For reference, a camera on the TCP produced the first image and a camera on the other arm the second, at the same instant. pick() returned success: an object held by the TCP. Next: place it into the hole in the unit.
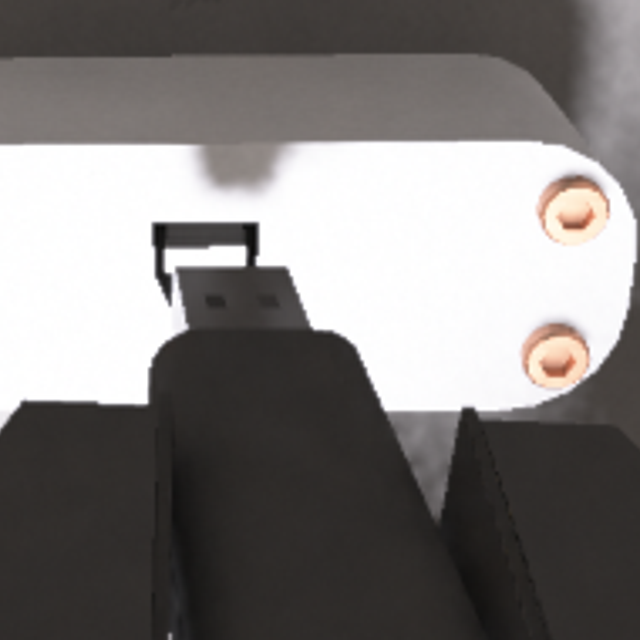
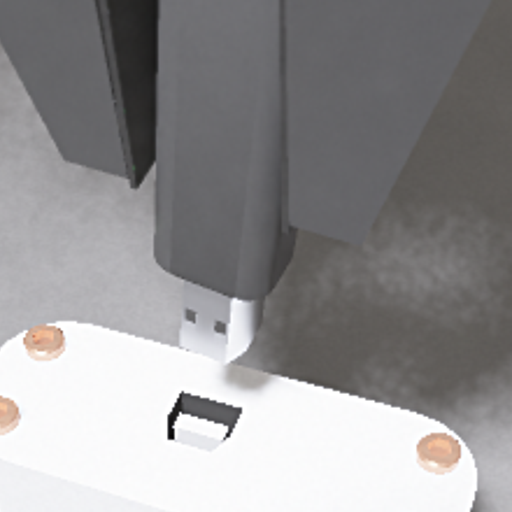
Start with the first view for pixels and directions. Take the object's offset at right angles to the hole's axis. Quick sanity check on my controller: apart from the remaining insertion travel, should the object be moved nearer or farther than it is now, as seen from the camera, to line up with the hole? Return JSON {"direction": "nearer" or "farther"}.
{"direction": "farther"}

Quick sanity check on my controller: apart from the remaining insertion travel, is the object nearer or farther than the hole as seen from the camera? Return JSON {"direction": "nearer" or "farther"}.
{"direction": "nearer"}

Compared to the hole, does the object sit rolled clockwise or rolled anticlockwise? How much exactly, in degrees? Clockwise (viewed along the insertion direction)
3 degrees clockwise

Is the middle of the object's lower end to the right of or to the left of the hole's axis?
right

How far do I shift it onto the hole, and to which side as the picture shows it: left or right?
2 mm to the left

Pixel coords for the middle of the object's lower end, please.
(227, 311)

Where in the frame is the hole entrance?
(205, 265)

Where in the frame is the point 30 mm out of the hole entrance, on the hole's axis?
(211, 481)

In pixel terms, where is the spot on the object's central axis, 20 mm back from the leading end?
(272, 472)

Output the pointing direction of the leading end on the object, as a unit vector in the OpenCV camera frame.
[-0.06, -0.41, 0.91]

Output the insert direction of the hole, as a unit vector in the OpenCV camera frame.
[0.04, -0.41, 0.91]

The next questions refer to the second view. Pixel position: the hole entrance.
(200, 422)

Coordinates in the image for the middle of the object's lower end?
(216, 335)

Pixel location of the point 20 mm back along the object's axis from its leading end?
(229, 195)

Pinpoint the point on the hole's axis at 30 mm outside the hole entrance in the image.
(188, 229)

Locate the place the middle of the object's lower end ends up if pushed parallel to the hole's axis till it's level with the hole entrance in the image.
(219, 409)

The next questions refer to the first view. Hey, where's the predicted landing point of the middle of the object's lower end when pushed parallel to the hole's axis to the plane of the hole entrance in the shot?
(223, 235)
